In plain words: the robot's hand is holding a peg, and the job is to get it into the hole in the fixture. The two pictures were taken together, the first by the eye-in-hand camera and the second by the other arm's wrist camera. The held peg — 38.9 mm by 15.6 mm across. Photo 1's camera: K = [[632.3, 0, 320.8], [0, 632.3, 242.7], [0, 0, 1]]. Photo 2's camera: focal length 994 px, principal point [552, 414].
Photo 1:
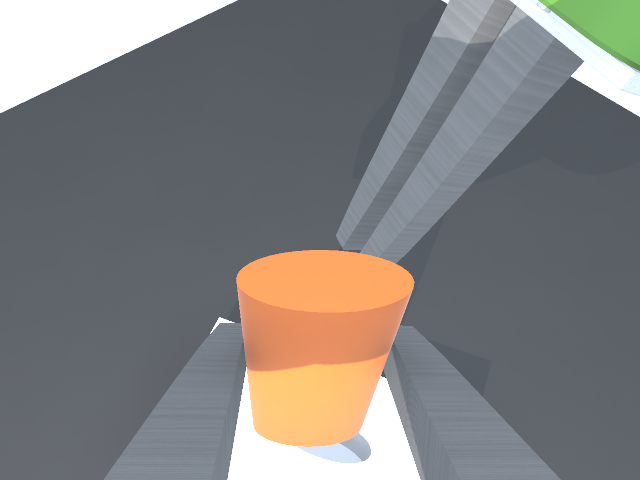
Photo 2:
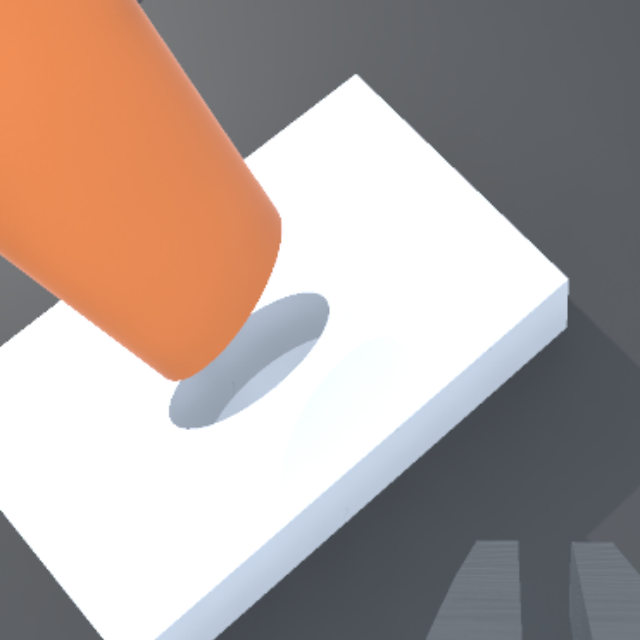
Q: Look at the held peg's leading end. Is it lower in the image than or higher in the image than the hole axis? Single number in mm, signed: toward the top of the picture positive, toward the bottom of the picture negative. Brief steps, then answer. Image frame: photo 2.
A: Bottom at [220, 290], hole at [250, 359]
Gap along the axis ≈ 20.0 mm
Pushed straight in, it lands at [251, 329]
Its miss has a component of 29.5 px toward the top of the picture
Scale that way ≈ 4.56 px/mm
Offset = 29.5 / 4.56 = 6.5 mm
Answer: +6.5
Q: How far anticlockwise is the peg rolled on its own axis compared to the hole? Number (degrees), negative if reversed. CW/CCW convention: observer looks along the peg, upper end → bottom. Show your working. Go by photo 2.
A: Across its bottom, its midline runs from [169, 377] to [269, 207]
Matched to the hole, that would run from [141, 356] to [297, 225]
So it's rolled about 22° anticlockwise
Answer: +22
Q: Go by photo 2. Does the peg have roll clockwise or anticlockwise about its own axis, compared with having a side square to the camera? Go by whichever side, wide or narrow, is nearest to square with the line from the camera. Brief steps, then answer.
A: Across its bottom, its midline runs from [169, 377] to [269, 207]
Square to the camera, that would run from [141, 357] to [297, 225]
So it's rolled about 22° anticlockwise
Answer: Anticlockwise
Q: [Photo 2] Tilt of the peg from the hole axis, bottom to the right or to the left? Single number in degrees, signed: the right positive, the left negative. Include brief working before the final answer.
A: Bottom at [220, 290]
50 mm back along its center line: [84, 143]
If it were straight, that would be at [106, 143]
The difference has a component of 22.4 px to the left
At about 7.15 px/mm, that's 22.4 / 7.15 = 3.1 mm
Its upper end leans asin(3.1 / 50) = 4° that way, so its bottom points to the right
Answer: +4
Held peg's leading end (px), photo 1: [307, 424]
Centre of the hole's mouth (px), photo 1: [322, 435]
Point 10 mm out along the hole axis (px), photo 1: [322, 426]
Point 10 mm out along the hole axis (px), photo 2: [235, 341]
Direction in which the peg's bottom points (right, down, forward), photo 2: [0.06, 0.29, 0.95]
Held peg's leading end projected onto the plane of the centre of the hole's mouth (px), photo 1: [307, 443]
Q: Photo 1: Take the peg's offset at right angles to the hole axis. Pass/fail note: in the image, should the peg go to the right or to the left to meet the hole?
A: To the right
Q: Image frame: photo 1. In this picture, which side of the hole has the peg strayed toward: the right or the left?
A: It has strayed toward the left.
